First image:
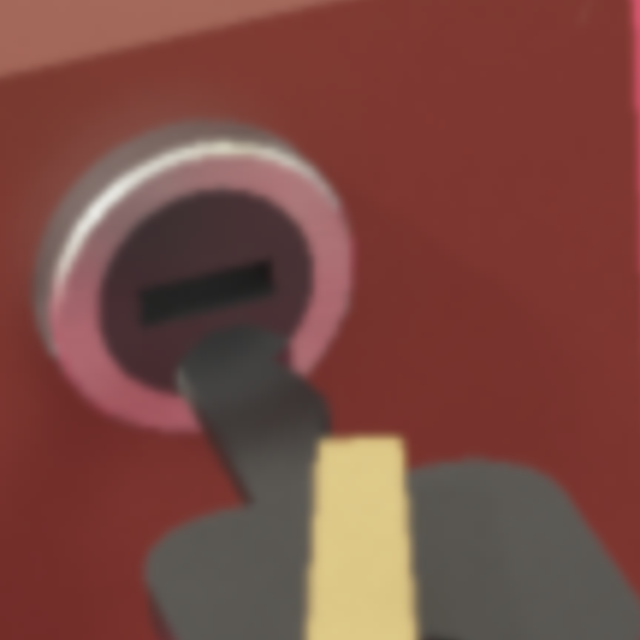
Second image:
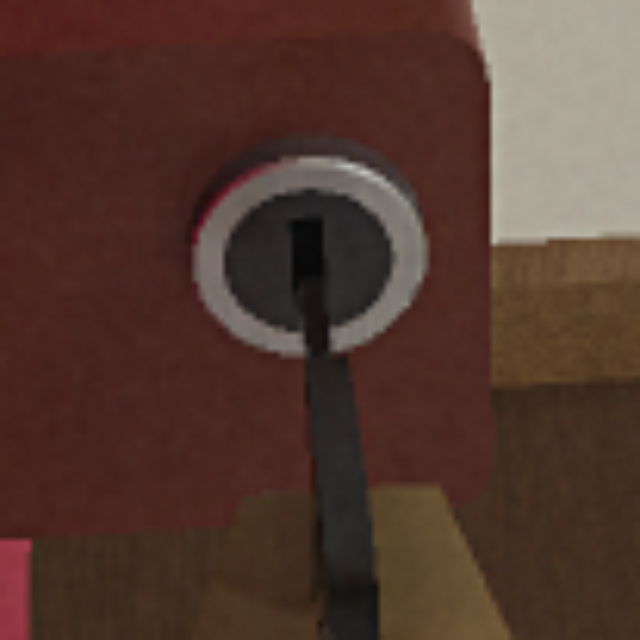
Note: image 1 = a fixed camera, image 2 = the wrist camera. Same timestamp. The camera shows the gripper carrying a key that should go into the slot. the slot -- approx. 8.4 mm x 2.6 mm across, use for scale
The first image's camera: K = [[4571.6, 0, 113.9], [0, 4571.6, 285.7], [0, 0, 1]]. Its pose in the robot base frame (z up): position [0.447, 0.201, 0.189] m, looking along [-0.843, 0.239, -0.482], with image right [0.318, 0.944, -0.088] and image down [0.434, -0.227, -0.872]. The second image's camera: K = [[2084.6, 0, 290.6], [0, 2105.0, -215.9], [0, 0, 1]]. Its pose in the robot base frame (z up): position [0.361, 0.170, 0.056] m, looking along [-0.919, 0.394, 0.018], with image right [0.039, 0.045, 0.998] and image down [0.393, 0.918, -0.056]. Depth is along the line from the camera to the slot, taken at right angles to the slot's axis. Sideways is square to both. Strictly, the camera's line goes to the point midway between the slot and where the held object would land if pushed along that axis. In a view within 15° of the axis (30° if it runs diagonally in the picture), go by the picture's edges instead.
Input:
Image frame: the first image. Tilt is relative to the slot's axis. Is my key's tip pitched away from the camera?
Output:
Yes.

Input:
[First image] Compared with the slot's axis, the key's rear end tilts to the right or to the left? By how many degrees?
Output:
3° left

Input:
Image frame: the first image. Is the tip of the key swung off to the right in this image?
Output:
Yes.
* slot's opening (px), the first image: (206, 293)
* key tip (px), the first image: (228, 341)
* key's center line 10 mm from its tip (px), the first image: (276, 420)
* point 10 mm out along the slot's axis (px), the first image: (265, 369)
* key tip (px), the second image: (311, 300)
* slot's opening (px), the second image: (308, 262)
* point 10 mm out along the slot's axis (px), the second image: (314, 342)
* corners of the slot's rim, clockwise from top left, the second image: (289, 218), (322, 216), (326, 304), (294, 306)
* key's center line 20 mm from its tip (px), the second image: (330, 464)
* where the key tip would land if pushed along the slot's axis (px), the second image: (307, 254)
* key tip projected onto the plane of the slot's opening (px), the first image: (194, 296)

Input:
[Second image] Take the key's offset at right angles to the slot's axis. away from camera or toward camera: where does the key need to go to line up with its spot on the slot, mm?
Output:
away from camera, 0.7 mm
